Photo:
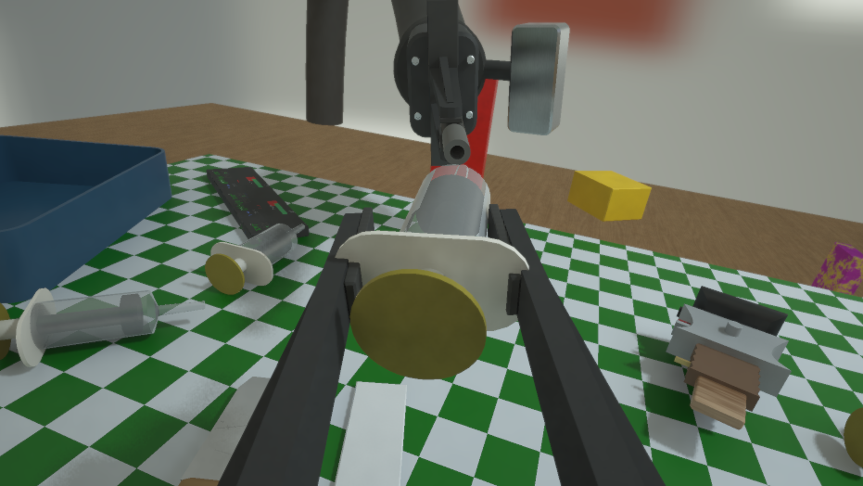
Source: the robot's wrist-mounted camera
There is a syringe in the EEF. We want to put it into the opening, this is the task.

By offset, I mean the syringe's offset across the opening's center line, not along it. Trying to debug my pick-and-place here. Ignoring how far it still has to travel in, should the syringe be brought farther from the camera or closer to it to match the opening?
Farther

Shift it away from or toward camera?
Away

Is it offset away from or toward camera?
Toward

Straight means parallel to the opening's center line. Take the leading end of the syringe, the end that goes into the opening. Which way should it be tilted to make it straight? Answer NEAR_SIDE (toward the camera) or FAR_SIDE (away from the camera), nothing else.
NEAR_SIDE

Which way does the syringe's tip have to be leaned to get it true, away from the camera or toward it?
Toward

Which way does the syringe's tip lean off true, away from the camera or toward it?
Away

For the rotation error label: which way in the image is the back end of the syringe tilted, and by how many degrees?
Left, 9.9°

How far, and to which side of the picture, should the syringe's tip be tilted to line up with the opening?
9.9° to the left

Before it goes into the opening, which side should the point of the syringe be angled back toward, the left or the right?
It should be angled back toward the left.

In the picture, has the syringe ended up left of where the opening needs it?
No

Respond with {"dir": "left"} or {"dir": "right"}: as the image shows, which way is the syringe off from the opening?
{"dir": "right"}

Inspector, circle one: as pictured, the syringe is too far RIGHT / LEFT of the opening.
Right
